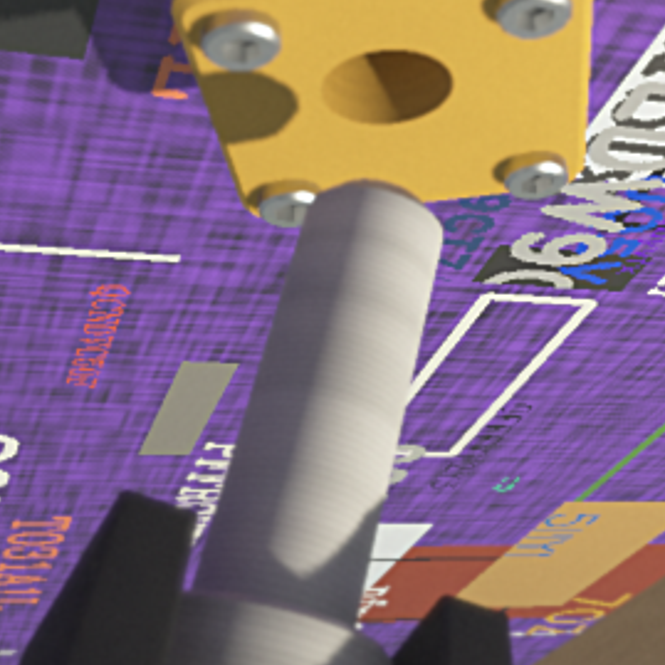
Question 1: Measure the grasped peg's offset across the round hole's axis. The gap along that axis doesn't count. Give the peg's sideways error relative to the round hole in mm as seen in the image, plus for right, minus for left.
-1.3 mm

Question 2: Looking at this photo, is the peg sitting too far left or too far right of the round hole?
It's sitting too far left.

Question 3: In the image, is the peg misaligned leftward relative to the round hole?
Yes

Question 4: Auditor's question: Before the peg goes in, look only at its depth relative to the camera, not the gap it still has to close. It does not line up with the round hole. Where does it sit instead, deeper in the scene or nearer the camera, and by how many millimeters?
Nearer the camera, 0.8 mm

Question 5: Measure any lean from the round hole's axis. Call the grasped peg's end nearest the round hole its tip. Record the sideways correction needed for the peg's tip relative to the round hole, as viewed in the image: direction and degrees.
Left, 16°

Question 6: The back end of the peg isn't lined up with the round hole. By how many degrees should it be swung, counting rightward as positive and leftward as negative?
+16°
